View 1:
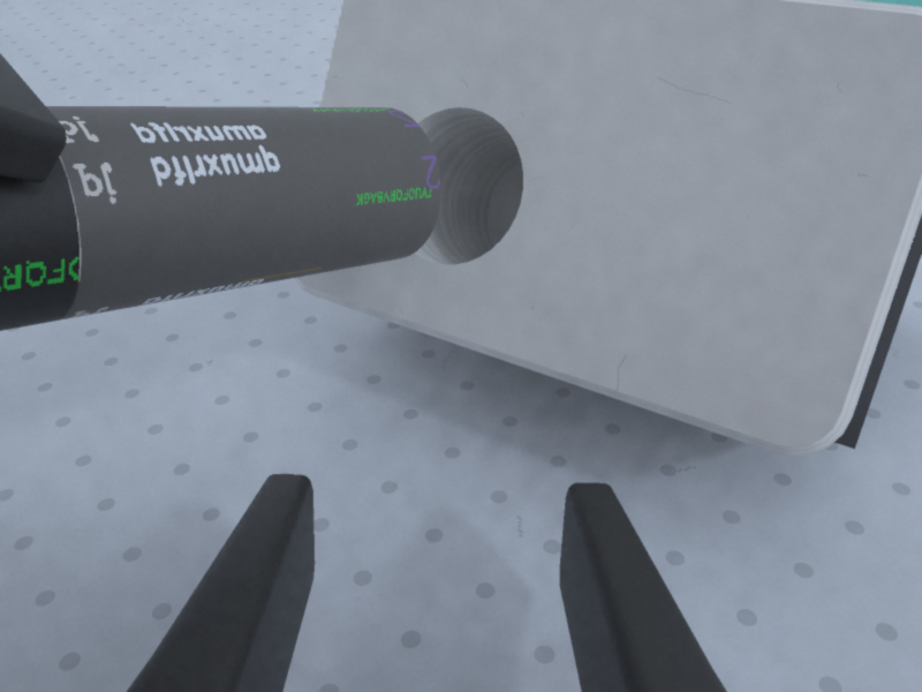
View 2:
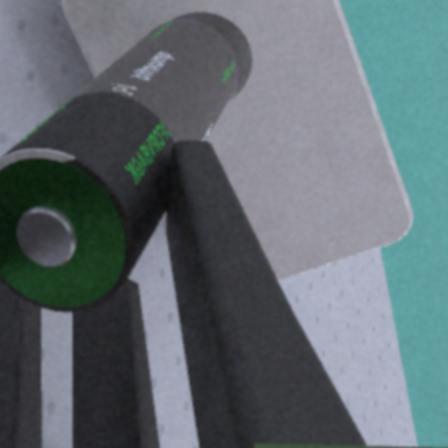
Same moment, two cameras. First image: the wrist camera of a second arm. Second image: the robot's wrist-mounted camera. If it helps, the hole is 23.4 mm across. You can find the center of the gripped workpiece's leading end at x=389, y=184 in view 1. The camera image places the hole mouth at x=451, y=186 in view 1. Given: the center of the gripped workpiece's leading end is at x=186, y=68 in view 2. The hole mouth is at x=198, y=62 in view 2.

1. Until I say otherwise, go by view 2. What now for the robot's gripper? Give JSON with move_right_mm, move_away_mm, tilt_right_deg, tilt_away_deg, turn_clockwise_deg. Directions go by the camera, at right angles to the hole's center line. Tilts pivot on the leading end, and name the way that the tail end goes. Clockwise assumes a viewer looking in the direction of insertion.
{"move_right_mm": 2.7, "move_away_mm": 3.6, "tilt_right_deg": 16, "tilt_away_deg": 9, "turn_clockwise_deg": 0}
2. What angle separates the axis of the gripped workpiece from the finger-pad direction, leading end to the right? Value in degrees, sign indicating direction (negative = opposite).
+20.4
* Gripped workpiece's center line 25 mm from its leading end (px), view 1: x=235, y=198
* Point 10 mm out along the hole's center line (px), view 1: x=417, y=175
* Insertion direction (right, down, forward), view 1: [0.46, -0.02, 0.89]
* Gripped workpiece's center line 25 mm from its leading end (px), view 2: x=153, y=108
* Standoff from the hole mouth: 10.4 mm
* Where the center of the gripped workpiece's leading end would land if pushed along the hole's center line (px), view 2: x=182, y=50
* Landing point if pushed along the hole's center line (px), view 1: x=426, y=195
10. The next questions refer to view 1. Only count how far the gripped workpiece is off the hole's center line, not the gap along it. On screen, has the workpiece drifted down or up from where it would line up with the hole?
Down
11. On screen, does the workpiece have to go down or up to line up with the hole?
Up
